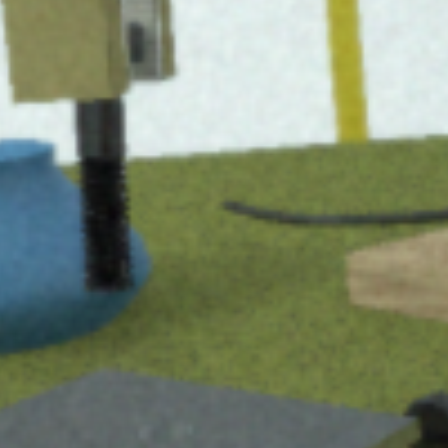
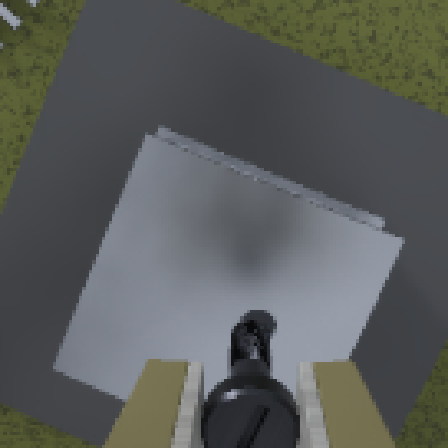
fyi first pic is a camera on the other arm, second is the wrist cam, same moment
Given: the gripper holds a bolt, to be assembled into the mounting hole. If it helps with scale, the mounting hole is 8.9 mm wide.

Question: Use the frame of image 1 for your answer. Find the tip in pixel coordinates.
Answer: (108, 287)

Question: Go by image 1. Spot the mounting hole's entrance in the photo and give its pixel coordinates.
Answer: (163, 432)

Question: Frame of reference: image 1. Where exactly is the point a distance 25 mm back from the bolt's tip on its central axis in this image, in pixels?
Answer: (100, 125)

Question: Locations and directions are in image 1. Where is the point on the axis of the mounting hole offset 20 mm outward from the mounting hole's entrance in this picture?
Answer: (151, 303)

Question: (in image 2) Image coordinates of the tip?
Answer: (250, 335)

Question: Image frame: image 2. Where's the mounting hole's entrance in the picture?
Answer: (257, 326)

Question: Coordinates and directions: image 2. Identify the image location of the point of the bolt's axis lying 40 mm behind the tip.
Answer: (250, 431)

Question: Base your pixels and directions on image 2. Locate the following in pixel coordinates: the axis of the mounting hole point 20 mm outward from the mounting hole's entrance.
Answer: (258, 358)

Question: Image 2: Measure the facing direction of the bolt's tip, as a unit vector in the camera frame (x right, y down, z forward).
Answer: [0.00, -0.04, 1.00]

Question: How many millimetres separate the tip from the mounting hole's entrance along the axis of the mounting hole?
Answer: 22.9 mm

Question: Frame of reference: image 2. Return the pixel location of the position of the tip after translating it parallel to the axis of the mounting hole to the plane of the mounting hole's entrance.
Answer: (250, 302)

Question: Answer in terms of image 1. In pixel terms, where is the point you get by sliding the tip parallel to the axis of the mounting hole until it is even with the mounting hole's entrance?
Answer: (121, 434)

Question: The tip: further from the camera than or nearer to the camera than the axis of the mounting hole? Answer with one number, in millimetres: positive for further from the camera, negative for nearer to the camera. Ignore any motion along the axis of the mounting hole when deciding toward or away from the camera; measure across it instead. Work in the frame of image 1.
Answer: 0.2

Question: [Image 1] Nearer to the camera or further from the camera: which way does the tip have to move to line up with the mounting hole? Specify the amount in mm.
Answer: Nearer, 0.2 mm

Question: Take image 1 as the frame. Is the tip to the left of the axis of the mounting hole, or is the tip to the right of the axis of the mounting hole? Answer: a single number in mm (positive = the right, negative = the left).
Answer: -6.4

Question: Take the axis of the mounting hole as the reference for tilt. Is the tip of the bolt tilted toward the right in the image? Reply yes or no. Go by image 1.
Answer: no

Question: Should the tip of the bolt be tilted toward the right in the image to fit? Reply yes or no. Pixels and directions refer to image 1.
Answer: yes

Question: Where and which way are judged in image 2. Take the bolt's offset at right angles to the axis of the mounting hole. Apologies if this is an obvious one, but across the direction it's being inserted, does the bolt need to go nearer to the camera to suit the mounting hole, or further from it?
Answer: further

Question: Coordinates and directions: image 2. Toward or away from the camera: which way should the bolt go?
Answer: Away from the camera
